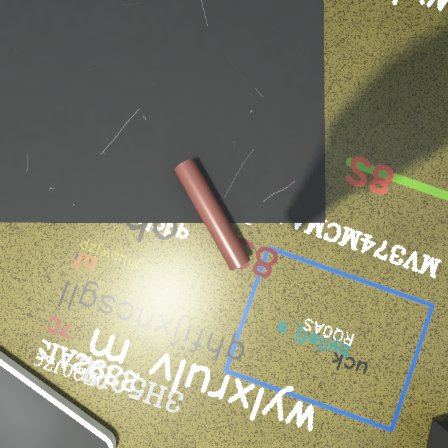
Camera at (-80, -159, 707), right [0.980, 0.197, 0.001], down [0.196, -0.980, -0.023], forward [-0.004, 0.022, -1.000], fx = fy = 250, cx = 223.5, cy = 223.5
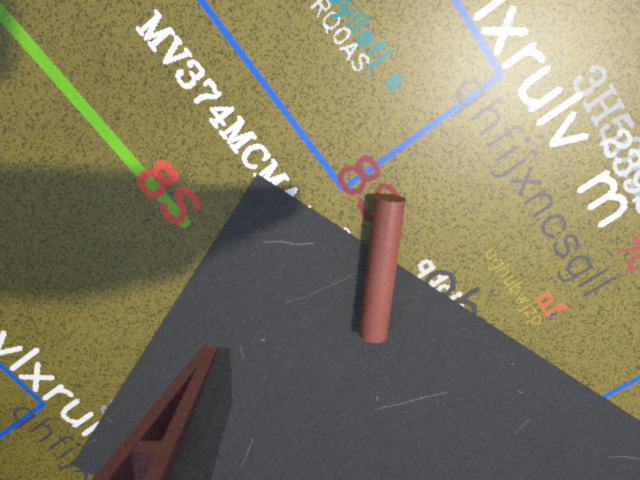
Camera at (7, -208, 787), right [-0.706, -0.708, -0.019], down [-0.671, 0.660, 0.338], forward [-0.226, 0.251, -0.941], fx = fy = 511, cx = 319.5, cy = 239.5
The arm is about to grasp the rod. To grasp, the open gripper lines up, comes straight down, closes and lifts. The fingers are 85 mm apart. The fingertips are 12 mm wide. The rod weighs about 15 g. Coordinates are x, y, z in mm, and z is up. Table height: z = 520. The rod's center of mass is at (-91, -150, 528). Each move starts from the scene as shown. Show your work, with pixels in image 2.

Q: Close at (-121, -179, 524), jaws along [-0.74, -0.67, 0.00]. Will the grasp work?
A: Open fingertips: (380, 265) and (533, 274)
Their height above the table: 4 mm
Way in: a finger hits the rod at (380, 283).
Answer: No

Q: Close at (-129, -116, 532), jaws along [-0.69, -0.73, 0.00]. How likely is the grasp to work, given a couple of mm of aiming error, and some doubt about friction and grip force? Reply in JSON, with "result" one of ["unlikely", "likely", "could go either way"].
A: Open fingertips: (308, 355) and (457, 354)
Their height above the table: 12 mm
Way in: clear.
Between the pads: nothing. They close 4 mm to the side of it.
Answer: {"result": "unlikely"}

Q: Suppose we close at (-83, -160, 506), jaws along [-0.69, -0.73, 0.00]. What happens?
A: Open fingertips: (307, 237) and (454, 234)
Their height above the table: -14 mm
Way in: a finger hits the table at (463, 232).
Answer: A finger hits the table on the way in.

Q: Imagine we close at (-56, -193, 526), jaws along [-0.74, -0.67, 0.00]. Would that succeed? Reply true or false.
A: Open fingertips: (313, 164) and (478, 174)
Their height above the table: 6 mm
Way in: clear.
Between the pads: nothing. They close 8 mm to the side of it.
Answer: false
